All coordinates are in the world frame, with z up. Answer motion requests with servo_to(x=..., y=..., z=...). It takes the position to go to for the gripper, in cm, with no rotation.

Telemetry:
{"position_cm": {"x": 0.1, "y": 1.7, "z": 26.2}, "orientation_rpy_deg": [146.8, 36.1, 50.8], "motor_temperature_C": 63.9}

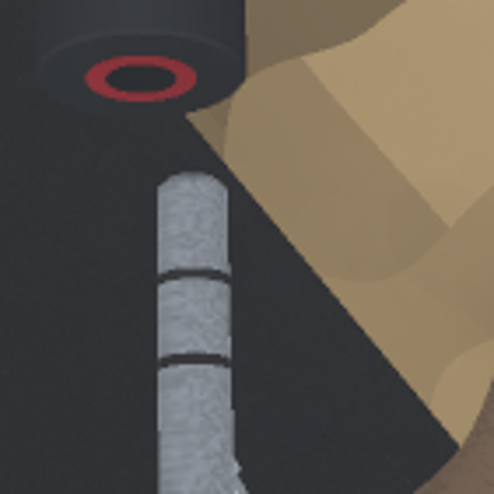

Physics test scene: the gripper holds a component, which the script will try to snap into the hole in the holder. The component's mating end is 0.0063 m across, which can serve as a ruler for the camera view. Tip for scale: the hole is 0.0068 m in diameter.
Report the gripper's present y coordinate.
1.7 cm
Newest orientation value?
[146.8, 36.1, 50.8]
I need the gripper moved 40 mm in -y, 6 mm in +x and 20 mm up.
servo_to(x=0.7, y=-2.3, z=28.2)
